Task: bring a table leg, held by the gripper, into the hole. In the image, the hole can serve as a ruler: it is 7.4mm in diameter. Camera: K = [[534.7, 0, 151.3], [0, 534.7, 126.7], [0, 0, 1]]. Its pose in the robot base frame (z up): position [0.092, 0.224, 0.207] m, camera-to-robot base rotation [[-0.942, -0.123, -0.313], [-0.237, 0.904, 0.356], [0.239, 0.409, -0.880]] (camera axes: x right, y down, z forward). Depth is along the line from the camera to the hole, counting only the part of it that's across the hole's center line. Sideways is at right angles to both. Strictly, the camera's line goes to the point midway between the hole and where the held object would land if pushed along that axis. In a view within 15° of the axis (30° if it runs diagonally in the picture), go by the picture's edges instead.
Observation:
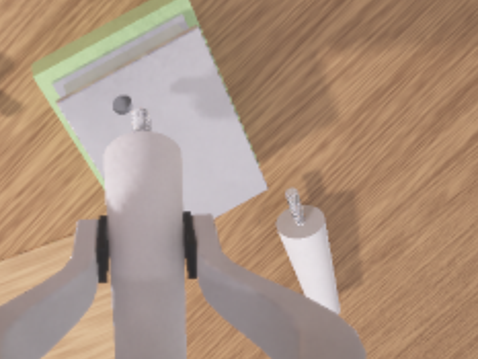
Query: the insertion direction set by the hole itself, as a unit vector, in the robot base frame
[0.00, 0.00, -1.00]
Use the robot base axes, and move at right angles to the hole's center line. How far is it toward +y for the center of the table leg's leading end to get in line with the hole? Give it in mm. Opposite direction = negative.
2.3
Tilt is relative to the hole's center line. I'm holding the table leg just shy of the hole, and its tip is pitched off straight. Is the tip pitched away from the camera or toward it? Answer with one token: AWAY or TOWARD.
TOWARD
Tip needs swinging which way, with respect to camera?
Away from the camera.
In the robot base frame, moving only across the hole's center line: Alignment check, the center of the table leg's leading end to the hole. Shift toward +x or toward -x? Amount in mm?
+x, 3.1 mm
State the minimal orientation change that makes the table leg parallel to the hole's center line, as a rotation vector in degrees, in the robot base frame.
[22, -5, 0]
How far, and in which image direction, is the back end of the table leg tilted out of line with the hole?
18° to the left
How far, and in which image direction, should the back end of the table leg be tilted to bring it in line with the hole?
18° to the right
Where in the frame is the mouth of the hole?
(122, 104)
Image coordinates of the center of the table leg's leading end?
(141, 114)
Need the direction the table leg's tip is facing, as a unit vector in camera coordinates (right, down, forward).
[-0.04, -0.71, 0.70]
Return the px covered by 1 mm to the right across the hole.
2.9
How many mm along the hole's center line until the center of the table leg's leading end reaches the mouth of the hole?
12.5 mm
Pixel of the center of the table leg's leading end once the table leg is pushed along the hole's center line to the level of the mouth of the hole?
(132, 100)
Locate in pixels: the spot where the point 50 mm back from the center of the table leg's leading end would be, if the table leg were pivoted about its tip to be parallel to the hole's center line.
(186, 194)
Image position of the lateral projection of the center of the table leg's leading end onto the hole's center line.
(130, 119)
